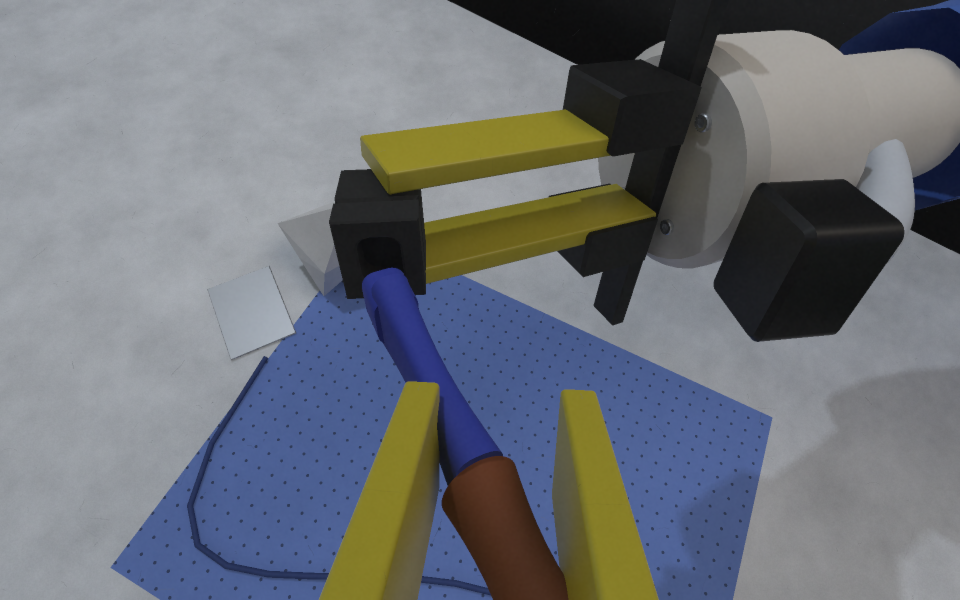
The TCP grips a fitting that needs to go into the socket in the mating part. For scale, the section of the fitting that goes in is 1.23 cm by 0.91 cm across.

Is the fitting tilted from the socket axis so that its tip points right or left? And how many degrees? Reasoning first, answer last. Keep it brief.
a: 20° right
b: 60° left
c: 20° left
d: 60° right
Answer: Tip at (384, 290)
50 mm back along its center line: (483, 495)
If it were straight, that would be at (364, 521)
The difference has a component of 116.5 px right
At about 6.78 px/mm, that's 116.5 / 6.78 = 17.2 mm
Its rear end leans asin(17.2 / 50) = 20° that way, so its tip points left
Answer: c

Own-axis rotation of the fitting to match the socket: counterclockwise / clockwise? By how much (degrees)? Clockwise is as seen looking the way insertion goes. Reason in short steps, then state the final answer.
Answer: Across its tip, its midline runs from (364, 296) to (403, 285)
Matched to the socket, that would run from (364, 296) to (403, 285)
So it's rolled about 0°
Answer: 0°

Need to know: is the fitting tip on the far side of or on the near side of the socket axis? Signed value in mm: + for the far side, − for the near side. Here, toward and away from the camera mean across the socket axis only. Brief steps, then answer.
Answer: Tip at (384, 290), socket at (380, 261)
Gap along the axis ≈ 6.7 mm
Pushed straight in, it lands at (385, 271)
Its miss has a component of 8.6 px to the far side
Scale that way ≈ 3.5 px/mm
Offset = 8.6 / 3.5 = 2.5 mm
Answer: 2.5

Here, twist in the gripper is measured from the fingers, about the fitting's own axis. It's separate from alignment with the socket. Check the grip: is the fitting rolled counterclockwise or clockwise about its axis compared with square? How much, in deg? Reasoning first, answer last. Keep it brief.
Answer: Across its tip, its midline runs from (364, 296) to (403, 285)
Square in the fingers, that would run from (364, 296) to (403, 285)
So it's rolled about 0°
Answer: 0°
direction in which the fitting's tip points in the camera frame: [-0.43, -0.62, 0.66]
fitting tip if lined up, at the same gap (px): (378, 281)
